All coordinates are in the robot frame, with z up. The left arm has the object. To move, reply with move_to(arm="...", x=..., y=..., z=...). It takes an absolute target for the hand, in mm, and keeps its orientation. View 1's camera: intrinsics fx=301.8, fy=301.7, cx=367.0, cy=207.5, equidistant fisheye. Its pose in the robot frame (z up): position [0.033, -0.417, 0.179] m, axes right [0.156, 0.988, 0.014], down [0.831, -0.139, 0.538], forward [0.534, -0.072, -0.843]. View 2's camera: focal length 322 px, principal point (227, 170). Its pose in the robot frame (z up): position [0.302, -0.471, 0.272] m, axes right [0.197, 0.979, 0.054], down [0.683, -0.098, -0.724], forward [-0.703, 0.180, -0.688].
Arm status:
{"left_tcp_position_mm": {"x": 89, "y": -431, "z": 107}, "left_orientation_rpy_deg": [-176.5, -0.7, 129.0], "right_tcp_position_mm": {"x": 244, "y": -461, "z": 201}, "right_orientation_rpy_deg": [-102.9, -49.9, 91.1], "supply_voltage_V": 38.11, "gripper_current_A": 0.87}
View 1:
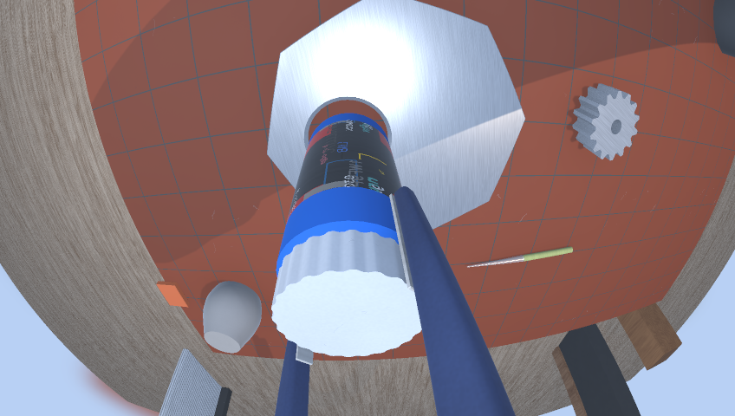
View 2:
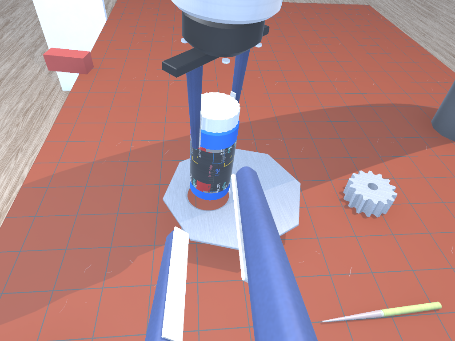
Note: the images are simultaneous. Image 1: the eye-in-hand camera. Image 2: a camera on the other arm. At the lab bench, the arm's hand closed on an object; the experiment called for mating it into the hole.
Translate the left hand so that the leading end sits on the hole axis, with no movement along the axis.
move_to(arm="left", x=88, y=-432, z=107)
